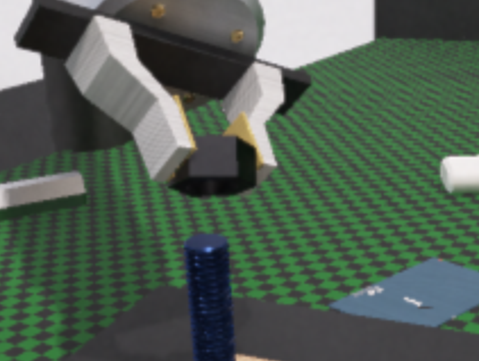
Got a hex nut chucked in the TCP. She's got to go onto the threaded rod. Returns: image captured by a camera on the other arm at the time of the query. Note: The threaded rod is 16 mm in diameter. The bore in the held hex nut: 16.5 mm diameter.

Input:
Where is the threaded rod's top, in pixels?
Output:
(205, 241)
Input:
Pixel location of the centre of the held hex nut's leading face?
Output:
(212, 187)
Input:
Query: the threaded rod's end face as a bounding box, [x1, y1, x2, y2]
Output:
[185, 233, 226, 249]
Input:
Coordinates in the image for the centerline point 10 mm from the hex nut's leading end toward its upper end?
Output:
(211, 158)
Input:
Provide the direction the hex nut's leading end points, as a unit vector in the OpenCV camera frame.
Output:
[0.02, 0.99, -0.16]
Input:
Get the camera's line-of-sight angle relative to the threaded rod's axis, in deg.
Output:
68.5
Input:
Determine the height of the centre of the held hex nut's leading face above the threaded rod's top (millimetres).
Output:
20.6
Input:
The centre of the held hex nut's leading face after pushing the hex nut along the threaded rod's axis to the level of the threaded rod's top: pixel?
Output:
(216, 245)
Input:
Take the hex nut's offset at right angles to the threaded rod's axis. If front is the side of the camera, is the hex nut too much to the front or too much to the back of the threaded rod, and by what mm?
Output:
Too much to the front, 4.6 mm.
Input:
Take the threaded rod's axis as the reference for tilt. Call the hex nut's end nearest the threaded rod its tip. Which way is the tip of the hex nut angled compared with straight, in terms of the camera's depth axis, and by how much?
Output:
Toward the camera, 32.9°
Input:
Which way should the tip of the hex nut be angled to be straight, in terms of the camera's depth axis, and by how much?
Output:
Away from the camera, 32.9°
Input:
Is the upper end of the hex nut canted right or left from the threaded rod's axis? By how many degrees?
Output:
3.0° right
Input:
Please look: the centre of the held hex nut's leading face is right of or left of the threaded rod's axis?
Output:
right
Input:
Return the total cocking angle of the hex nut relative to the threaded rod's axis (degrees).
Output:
33.0
